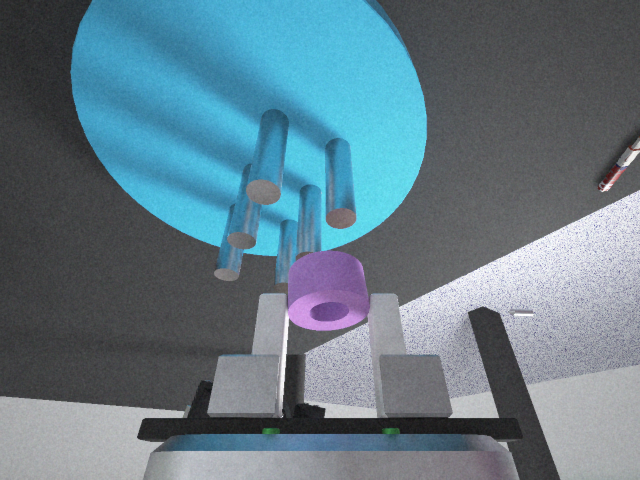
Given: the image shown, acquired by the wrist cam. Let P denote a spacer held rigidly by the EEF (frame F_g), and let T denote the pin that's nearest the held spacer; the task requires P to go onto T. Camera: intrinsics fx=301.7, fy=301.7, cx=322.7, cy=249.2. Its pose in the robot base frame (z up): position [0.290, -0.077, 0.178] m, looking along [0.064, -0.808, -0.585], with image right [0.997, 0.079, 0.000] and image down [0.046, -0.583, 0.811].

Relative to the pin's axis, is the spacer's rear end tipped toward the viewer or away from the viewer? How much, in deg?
toward, 4°
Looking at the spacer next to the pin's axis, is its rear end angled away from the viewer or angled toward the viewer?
toward
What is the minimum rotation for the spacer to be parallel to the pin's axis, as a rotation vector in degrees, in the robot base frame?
[5, -3, 0]
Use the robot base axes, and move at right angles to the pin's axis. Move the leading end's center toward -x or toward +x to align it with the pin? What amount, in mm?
+x, 7.1 mm
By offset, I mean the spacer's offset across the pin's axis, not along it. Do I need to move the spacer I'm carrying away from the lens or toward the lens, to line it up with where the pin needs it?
I need to move it toward the lens.
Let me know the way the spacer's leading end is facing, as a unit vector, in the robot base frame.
[-0.06, -0.08, -0.99]
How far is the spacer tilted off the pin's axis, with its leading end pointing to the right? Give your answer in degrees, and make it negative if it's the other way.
-4
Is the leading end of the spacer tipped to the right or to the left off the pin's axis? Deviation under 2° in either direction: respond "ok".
left
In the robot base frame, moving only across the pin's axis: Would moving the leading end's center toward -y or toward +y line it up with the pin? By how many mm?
+y, 6.8 mm
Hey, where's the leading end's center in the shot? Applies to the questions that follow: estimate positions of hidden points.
[325, 274]
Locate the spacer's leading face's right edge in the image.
[362, 271]
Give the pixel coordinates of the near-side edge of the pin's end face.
[341, 208]
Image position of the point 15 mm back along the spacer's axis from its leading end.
[328, 303]
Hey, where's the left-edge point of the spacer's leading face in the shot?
[288, 277]
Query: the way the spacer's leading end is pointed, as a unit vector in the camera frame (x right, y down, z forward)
[-0.07, -0.76, 0.64]
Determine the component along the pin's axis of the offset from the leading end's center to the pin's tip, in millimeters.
27.9 mm
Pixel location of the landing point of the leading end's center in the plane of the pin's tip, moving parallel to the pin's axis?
[325, 227]
